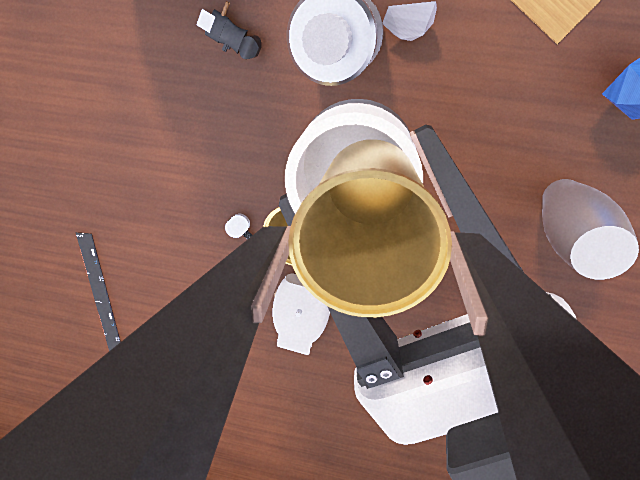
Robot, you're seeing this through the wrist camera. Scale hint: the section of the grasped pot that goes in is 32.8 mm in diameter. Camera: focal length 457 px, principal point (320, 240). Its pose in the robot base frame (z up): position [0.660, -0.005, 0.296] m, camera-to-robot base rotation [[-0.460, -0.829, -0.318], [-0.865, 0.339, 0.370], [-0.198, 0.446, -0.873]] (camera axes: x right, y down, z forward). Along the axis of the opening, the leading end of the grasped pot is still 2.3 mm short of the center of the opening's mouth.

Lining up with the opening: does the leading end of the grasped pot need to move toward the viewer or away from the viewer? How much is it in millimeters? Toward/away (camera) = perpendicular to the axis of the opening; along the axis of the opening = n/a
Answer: Away, 0.8 mm

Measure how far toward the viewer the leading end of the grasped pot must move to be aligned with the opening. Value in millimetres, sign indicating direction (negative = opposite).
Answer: -0.8

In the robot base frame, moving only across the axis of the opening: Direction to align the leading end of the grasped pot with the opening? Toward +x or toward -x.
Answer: +x

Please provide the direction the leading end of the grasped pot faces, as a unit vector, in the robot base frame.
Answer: [0.00, 0.10, -1.00]

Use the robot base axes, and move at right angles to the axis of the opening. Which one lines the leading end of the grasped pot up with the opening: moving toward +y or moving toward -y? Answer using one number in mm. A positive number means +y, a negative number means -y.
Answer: 6.1

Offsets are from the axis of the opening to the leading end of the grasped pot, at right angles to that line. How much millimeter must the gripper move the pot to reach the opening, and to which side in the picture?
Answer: 6.6 mm to the left

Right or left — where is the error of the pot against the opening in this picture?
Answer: Right

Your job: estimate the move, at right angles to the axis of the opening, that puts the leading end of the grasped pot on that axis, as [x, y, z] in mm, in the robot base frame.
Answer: [2.7, 6.1, 0.6]
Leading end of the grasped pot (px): (370, 184)
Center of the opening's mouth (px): (352, 183)
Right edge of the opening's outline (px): (411, 188)
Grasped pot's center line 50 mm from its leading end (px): (368, 241)
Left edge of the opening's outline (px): (295, 178)
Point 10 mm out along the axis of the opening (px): (351, 191)
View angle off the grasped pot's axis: 17 degrees
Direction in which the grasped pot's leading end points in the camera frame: [0.11, -0.41, 0.90]
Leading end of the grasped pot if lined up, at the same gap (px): (352, 184)
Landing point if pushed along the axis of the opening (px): (370, 182)
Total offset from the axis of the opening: 6.7 mm
